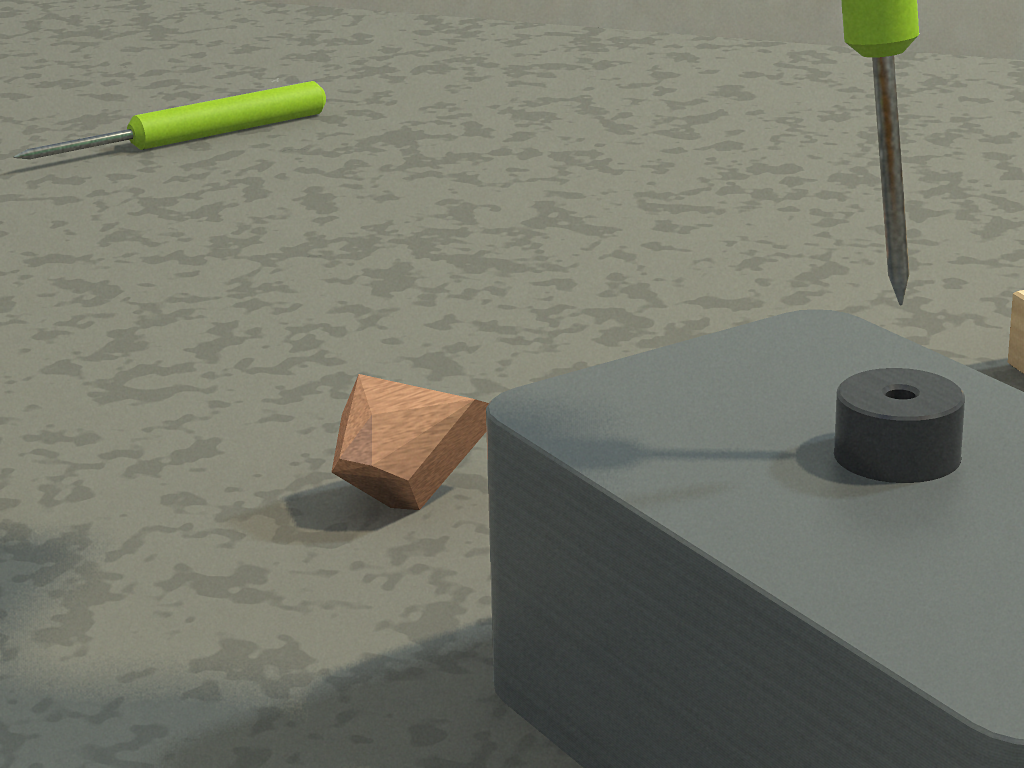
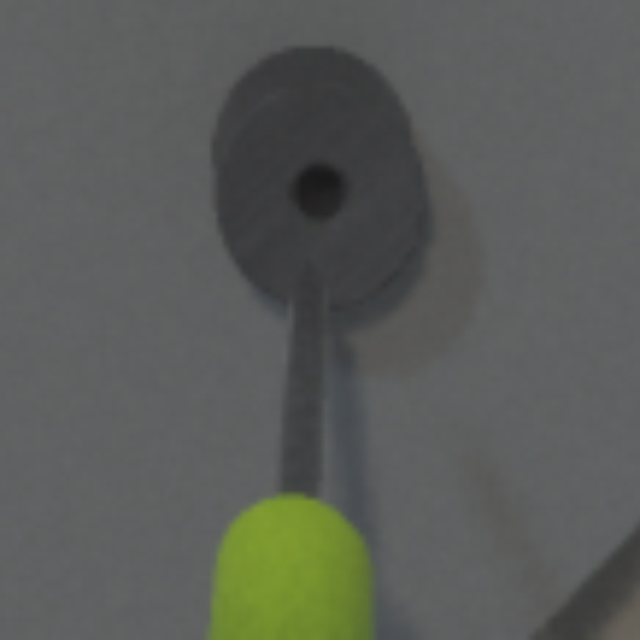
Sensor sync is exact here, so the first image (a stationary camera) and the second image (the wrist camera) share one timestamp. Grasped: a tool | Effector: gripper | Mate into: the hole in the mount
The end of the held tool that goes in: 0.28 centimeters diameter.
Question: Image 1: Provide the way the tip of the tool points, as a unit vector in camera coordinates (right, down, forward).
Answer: [0.12, 0.95, 0.30]

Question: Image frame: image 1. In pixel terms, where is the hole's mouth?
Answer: (900, 391)

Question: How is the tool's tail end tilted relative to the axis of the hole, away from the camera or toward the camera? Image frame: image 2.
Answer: away

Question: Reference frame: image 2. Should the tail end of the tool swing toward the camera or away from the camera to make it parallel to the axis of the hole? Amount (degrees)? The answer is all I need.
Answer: toward, 6°

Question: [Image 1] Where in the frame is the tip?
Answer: (900, 304)

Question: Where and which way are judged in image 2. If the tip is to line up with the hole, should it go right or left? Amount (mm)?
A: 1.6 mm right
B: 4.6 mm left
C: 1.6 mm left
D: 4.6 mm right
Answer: A

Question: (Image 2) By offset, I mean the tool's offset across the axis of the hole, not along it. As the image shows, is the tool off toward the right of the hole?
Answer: No

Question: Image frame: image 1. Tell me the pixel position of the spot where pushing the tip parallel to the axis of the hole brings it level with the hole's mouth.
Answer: (896, 386)

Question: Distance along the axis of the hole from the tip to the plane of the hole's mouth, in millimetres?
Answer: 11.7 mm

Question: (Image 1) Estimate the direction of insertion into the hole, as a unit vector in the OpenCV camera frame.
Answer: [0.02, 0.92, 0.40]

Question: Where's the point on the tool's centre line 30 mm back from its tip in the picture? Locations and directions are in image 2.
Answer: (297, 523)

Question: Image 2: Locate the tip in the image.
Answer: (310, 264)

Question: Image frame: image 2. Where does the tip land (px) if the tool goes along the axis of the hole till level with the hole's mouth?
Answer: (301, 204)

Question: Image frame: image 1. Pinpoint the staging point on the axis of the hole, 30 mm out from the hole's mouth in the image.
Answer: (912, 174)

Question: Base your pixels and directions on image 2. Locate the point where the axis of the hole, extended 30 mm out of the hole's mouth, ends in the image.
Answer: (349, 366)

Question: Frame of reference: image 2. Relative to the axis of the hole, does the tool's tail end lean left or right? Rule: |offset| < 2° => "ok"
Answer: left

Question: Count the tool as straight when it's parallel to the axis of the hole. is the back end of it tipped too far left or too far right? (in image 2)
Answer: left

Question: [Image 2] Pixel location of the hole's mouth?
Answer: (320, 197)

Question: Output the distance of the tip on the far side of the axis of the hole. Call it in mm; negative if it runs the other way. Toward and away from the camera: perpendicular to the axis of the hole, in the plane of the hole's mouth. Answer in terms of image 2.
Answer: 0.3
